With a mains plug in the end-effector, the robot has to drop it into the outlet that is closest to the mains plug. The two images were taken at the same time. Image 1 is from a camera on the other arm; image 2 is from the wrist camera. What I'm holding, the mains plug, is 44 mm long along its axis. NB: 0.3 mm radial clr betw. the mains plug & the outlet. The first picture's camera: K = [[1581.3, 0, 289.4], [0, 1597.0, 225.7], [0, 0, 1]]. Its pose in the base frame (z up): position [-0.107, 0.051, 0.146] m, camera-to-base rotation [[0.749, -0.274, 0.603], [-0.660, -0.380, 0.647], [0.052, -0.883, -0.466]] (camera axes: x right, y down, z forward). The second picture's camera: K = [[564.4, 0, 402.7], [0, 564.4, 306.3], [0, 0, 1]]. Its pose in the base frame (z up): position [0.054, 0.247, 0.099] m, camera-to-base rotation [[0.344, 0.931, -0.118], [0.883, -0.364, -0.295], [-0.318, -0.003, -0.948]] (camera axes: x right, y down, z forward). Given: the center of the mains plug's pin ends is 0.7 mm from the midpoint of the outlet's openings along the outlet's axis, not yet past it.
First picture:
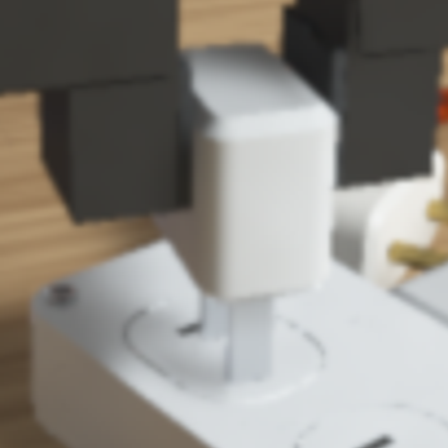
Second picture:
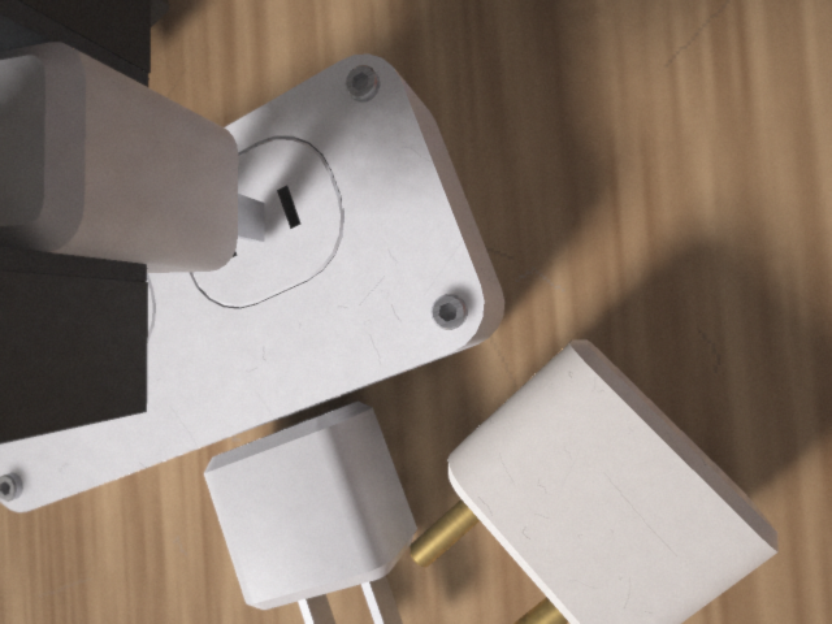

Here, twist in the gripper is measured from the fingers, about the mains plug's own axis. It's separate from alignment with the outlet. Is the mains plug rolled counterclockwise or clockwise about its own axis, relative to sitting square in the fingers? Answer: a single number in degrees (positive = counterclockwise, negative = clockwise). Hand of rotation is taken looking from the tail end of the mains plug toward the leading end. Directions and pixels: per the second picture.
0
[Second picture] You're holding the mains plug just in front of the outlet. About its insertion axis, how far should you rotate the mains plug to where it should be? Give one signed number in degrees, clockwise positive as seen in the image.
-21°
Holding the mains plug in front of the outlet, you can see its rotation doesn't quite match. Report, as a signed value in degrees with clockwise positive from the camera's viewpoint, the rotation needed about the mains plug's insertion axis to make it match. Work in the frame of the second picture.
-21 degrees
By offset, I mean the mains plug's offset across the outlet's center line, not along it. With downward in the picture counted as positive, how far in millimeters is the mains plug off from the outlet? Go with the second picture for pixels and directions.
+1.4 mm
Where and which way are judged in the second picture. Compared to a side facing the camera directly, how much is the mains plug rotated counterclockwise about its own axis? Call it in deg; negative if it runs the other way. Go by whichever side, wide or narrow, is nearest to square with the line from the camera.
+15
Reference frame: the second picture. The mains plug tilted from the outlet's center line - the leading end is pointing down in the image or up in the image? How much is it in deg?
Down, 1 degree
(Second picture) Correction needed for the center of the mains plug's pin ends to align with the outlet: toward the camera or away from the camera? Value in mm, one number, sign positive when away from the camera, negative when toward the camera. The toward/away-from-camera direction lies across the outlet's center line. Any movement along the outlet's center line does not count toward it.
-4.9
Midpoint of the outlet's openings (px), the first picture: [223, 344]
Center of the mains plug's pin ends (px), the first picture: [235, 358]
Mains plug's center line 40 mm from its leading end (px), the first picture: [240, 102]
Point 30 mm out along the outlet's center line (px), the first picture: [230, 160]
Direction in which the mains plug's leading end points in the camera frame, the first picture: [-0.03, 0.89, 0.46]
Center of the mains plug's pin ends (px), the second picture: [227, 224]
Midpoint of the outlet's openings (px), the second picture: [256, 223]
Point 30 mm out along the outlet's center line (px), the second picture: [106, 185]
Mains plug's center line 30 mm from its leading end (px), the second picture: [70, 183]
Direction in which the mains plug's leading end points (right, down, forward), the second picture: [0.30, 0.02, 0.95]
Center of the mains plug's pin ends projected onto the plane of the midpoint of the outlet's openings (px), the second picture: [230, 225]
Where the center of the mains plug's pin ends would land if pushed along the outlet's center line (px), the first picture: [234, 362]
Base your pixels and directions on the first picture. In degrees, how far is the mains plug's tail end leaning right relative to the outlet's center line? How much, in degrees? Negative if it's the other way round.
-1
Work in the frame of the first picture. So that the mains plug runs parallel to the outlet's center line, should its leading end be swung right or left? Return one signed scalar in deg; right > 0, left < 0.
-1
